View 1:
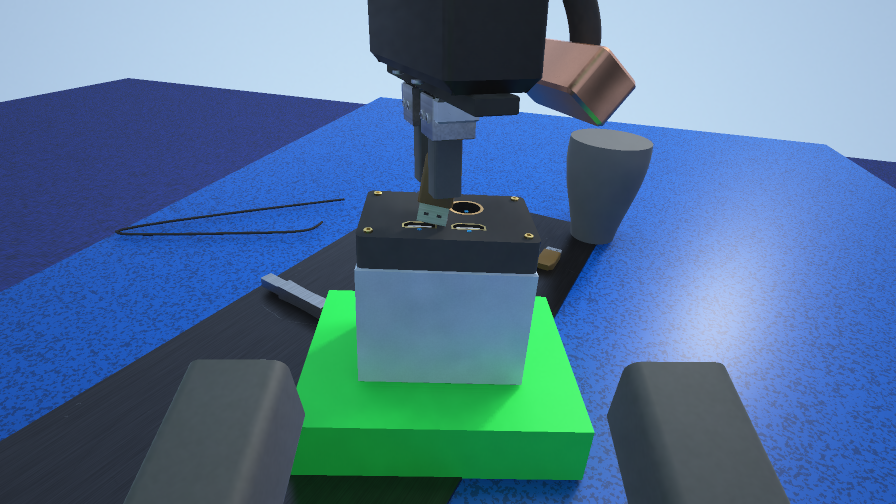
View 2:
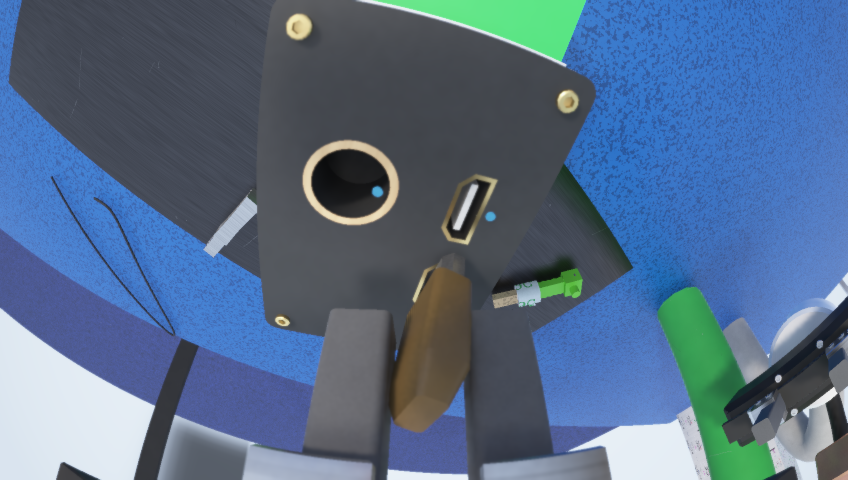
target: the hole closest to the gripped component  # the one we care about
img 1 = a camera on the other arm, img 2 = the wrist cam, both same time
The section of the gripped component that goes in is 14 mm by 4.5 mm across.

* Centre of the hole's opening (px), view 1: [419, 224]
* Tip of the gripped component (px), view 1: [431, 223]
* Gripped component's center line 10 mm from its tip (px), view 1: [435, 202]
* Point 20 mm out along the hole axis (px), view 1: [420, 184]
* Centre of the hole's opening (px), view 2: [432, 287]
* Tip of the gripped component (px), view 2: [441, 276]
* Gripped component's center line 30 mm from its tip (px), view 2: [425, 380]
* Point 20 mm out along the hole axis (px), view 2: [437, 359]
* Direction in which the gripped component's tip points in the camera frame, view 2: [0.13, -0.46, 0.88]
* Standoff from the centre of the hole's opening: 1.4 mm
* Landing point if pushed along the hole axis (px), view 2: [441, 272]
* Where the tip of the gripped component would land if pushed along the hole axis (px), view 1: [431, 225]

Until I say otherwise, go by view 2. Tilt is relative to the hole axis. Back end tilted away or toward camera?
toward

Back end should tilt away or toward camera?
away

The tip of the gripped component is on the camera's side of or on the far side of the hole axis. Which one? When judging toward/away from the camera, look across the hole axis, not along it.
Camera's side

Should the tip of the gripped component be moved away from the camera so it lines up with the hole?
Yes

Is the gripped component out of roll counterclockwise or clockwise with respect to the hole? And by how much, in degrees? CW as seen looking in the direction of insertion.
Clockwise, 9°

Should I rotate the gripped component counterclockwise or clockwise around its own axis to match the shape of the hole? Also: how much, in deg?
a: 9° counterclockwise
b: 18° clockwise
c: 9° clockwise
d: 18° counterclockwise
a

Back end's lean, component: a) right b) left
b

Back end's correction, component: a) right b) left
a
